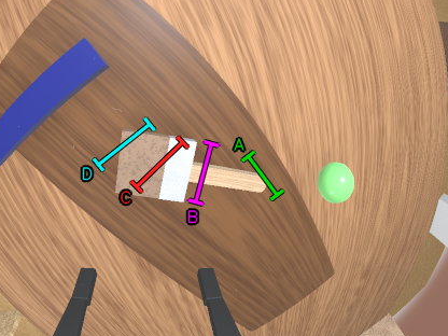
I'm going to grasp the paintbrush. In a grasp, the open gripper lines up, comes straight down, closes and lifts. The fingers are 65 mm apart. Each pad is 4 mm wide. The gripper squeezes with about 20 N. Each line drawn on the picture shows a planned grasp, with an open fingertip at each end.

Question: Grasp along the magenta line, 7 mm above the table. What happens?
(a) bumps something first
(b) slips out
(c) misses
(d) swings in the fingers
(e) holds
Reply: e
